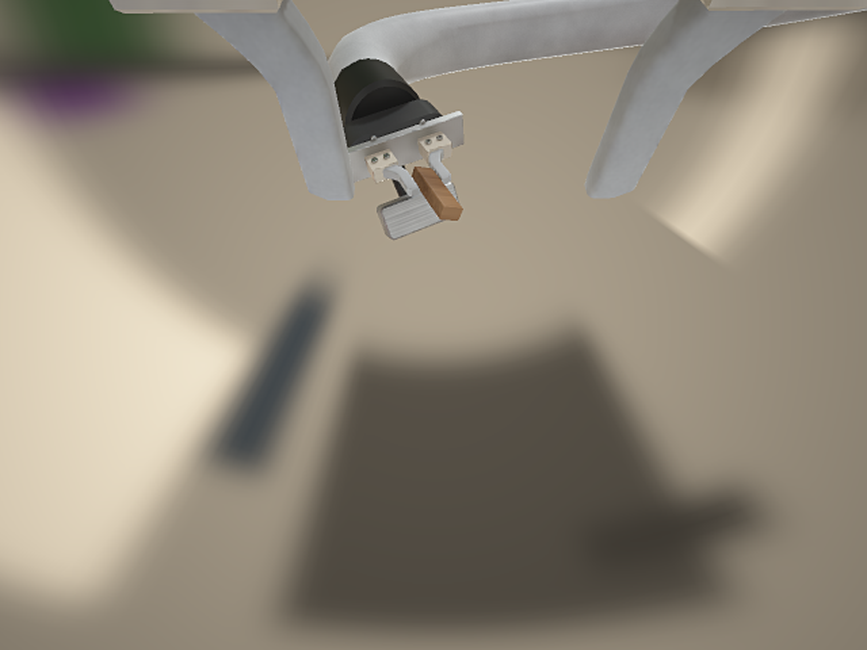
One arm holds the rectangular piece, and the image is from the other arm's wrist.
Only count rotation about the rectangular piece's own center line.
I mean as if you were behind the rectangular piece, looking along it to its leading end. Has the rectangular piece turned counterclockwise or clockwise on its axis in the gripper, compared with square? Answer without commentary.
counterclockwise
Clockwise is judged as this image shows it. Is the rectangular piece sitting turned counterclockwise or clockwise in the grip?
clockwise
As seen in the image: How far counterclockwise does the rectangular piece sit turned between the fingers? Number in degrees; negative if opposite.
-27
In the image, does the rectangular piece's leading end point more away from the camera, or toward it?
toward
